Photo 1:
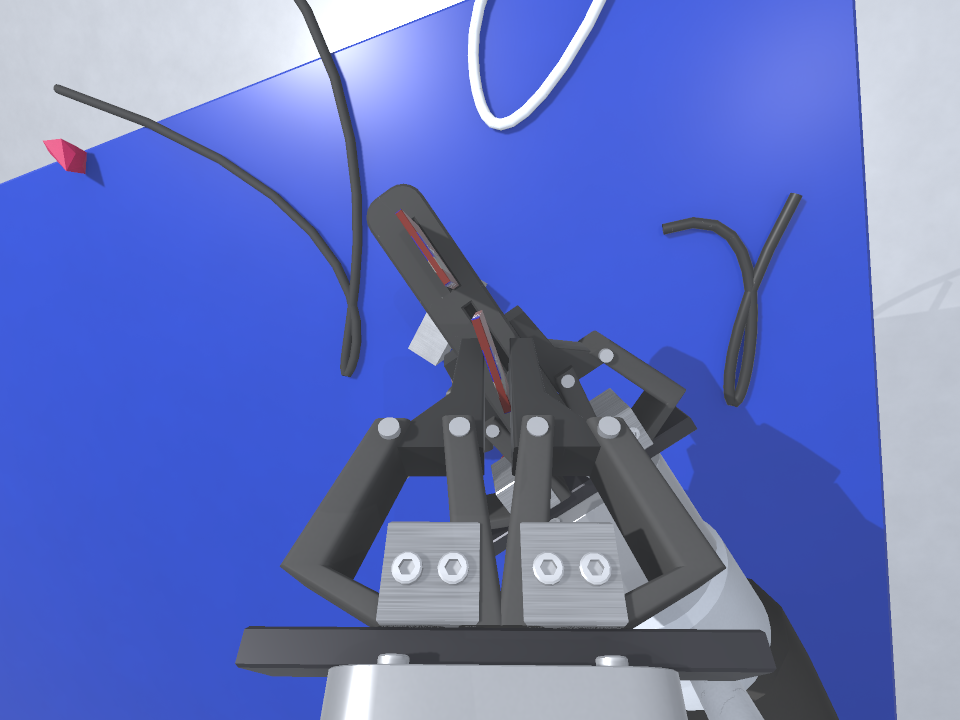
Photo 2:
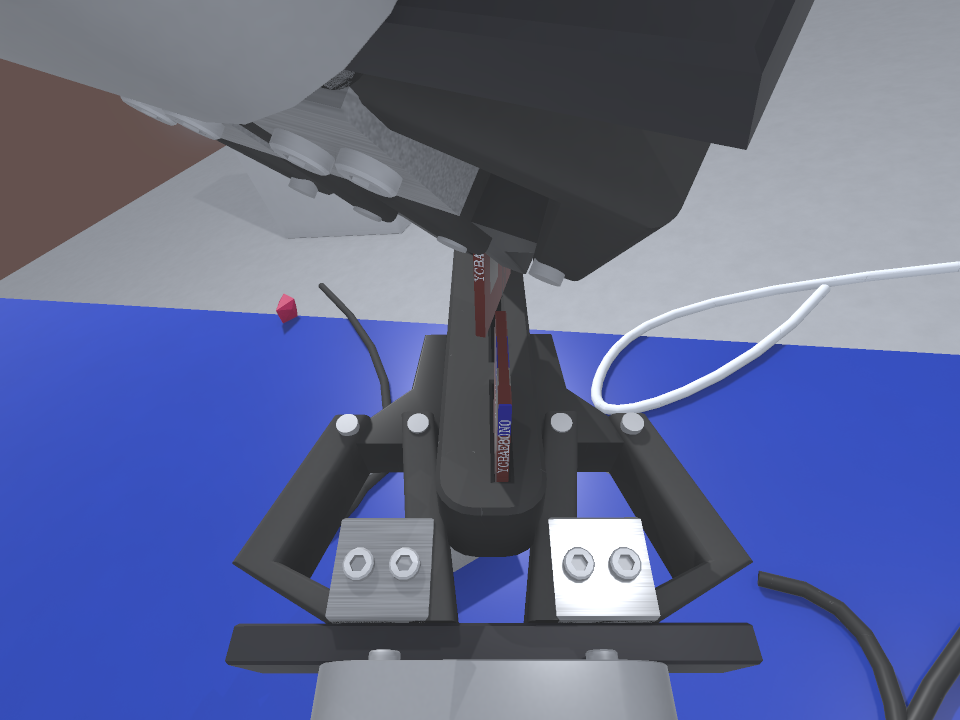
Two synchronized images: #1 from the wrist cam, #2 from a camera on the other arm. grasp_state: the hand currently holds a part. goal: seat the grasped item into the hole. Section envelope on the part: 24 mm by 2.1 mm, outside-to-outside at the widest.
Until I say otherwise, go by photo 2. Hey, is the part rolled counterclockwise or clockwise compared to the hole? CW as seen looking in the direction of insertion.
Clockwise
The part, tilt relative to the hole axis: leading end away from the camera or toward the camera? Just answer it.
Away
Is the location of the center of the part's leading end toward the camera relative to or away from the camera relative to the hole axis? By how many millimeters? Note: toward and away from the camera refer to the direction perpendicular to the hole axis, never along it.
3.0 mm toward
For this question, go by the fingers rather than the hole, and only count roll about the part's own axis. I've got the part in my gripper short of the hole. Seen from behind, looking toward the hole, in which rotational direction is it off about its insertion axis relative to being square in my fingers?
Counter-clockwise
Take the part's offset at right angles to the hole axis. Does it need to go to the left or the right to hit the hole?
right
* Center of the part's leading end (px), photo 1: (492, 348)
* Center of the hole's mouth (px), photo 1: (489, 337)
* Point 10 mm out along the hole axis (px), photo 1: (488, 339)
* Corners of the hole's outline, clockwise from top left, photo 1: (463, 308), (471, 302), (514, 366), (507, 371)
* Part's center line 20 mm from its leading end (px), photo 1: (492, 358)
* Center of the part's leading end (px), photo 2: (494, 302)
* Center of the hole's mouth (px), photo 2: (496, 326)
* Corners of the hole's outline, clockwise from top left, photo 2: (490, 296), (501, 296), (504, 360), (491, 360)
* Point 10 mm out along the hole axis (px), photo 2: (497, 292)
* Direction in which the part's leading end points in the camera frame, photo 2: [0.02, 0.71, 0.71]
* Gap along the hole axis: 9.0 mm
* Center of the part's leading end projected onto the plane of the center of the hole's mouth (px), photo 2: (494, 333)
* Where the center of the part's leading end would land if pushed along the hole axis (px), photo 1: (492, 346)
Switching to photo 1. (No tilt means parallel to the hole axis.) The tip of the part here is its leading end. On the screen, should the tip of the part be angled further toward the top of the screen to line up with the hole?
No
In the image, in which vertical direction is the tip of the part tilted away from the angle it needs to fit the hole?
Up
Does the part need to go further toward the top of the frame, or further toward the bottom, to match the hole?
Further toward the top
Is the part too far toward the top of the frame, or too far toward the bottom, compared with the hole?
Too far toward the bottom
